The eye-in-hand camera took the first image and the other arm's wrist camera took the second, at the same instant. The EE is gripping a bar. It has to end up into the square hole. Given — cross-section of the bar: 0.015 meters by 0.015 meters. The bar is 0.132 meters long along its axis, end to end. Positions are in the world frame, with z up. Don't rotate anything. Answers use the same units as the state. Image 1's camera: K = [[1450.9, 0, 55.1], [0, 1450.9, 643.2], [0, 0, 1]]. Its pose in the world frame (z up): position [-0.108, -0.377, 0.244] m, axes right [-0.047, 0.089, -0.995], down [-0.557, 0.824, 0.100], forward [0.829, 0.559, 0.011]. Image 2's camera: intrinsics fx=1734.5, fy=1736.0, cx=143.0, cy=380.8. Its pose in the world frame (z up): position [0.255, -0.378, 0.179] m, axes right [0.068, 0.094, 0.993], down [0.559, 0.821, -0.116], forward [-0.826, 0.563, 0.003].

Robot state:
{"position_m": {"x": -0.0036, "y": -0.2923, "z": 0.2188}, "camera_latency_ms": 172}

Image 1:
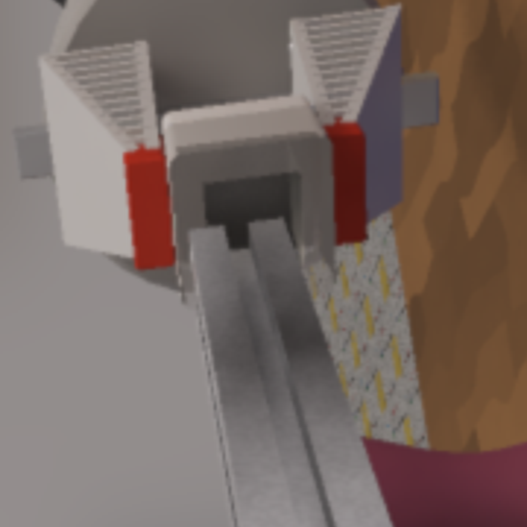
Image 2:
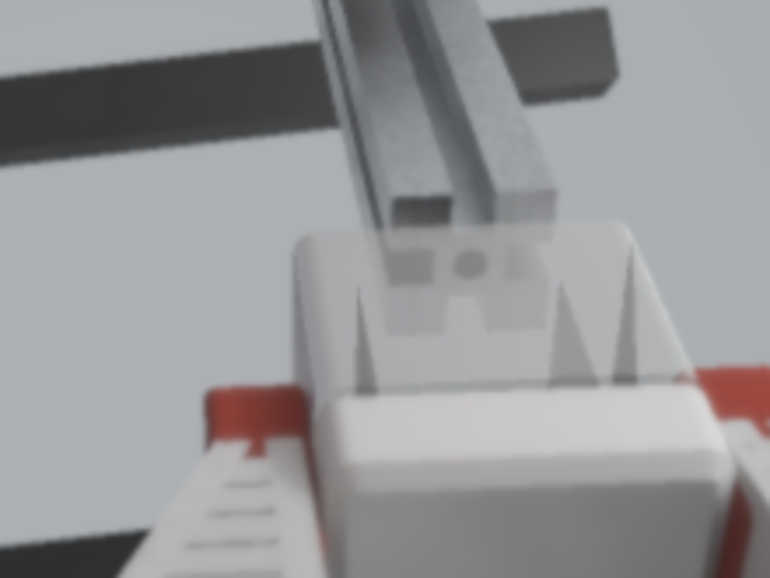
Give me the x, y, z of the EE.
{"x": -0.0036, "y": -0.2923, "z": 0.2188}

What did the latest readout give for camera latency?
172 ms

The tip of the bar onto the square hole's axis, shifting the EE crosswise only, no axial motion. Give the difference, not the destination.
{"x": -0.0003, "y": -0.0015, "z": -0.0042}

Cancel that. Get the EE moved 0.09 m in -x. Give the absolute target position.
{"x": -0.0936, "y": -0.2923, "z": 0.2188}
